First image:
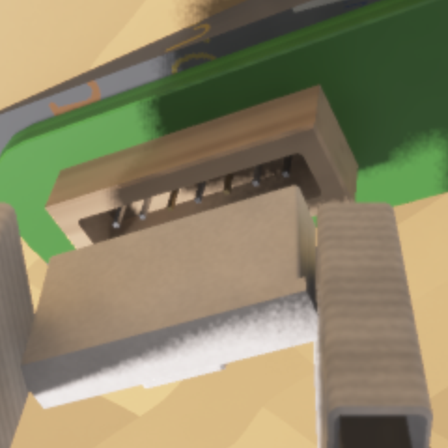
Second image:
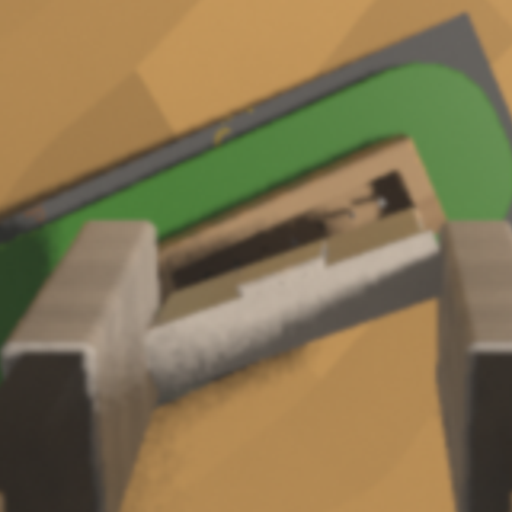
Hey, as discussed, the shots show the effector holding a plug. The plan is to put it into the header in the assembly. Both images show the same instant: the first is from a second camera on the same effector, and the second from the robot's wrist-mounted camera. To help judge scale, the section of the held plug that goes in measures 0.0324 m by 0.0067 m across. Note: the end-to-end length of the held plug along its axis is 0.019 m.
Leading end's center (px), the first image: [180, 241]
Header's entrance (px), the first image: [195, 208]
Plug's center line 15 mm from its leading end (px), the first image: [169, 329]
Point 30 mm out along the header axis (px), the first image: [150, 388]
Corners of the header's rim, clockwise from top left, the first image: [75, 220], [301, 151], [323, 195], [103, 257]
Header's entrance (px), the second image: [295, 244]
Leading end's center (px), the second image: [301, 275]
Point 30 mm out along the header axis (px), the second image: [310, 288]
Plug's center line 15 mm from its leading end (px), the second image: [295, 305]
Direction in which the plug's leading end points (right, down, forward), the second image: [0.00, -0.13, 0.99]
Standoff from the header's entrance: 9.1 mm
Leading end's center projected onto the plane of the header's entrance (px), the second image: [297, 263]
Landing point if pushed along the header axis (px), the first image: [192, 193]

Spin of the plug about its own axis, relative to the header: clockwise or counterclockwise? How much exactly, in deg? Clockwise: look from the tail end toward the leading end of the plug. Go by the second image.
Clockwise, 4°

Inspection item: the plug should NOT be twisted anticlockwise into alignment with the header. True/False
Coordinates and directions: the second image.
False

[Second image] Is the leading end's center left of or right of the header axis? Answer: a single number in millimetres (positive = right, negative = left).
+0.2

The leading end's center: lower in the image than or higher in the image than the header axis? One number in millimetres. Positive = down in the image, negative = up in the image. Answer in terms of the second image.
+2.4

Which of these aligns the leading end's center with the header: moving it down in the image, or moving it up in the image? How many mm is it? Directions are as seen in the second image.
Up, 2.4 mm

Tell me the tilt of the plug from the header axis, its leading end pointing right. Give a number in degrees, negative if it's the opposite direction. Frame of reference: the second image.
+6

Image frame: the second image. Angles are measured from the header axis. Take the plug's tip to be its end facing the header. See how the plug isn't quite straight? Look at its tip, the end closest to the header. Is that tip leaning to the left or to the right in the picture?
Right

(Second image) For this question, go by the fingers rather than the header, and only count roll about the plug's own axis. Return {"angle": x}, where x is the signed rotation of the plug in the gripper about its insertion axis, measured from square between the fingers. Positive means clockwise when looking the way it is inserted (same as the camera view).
{"angle": -20}

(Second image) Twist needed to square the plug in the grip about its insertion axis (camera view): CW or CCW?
CW

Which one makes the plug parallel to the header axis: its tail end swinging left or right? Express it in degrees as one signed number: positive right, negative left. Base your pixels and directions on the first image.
-5
